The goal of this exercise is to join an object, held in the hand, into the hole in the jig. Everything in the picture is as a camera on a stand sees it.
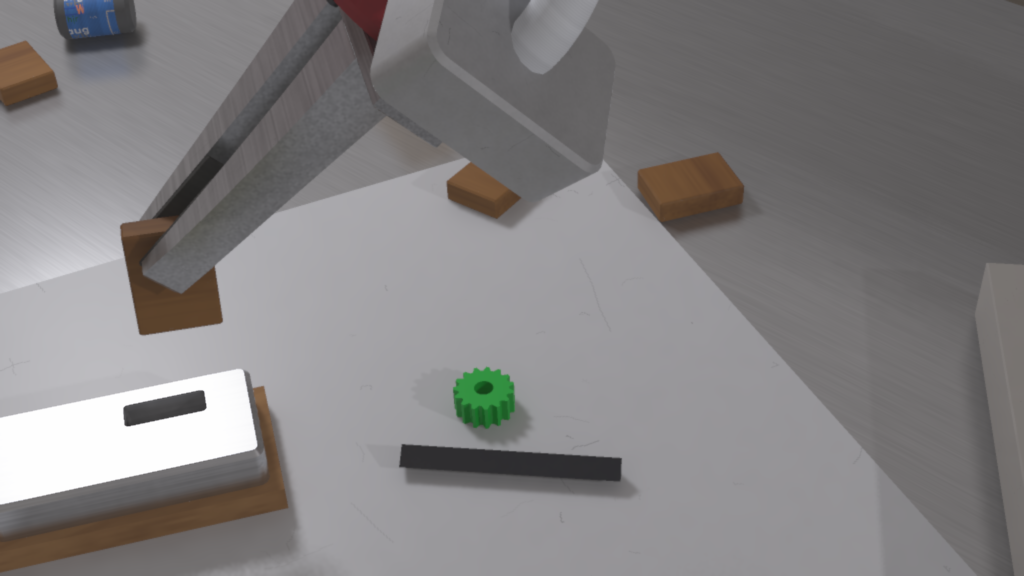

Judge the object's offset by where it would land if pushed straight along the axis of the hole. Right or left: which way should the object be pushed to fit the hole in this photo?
It should be pushed to the left.
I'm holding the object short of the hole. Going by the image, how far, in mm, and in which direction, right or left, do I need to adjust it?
12.1 mm, left
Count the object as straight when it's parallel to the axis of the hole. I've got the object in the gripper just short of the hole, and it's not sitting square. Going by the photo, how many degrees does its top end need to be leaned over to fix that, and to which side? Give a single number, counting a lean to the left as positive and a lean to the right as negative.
4°
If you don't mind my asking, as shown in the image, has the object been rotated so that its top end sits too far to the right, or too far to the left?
Its top end sits 4° too far to the right.
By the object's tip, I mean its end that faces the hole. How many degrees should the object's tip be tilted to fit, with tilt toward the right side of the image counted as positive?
4°
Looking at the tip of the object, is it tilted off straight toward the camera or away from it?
Toward
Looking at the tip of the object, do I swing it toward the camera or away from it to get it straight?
Away
